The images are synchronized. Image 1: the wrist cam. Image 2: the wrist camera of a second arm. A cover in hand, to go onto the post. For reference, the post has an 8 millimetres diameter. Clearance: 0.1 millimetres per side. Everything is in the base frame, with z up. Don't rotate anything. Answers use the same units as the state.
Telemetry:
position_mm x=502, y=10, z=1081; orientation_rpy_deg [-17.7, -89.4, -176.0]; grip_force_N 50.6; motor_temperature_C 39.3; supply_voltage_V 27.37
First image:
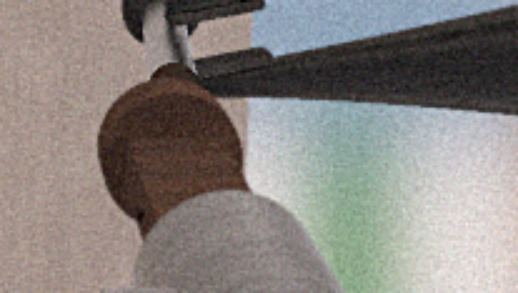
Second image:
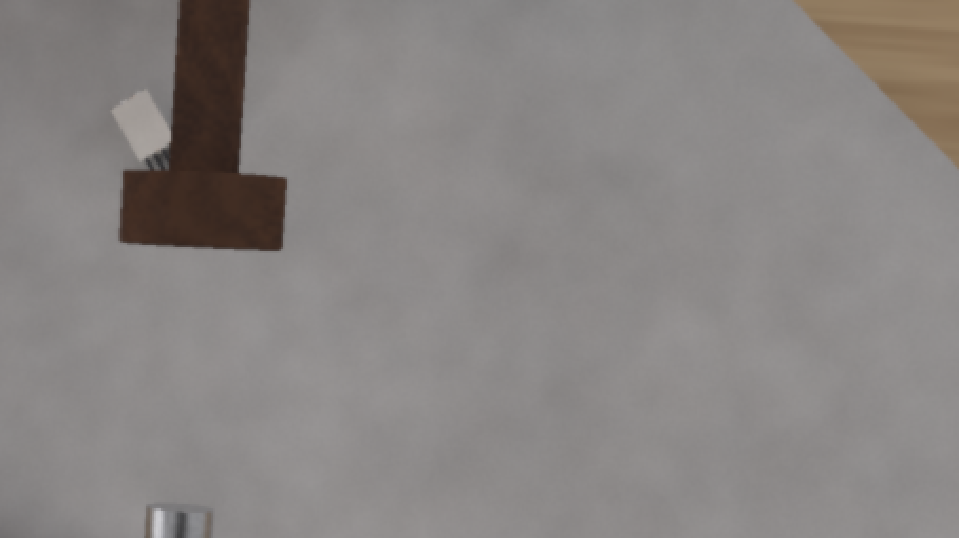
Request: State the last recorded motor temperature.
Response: 39.3 C
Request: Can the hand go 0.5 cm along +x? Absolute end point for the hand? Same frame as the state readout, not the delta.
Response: x=507, y=10, z=1081
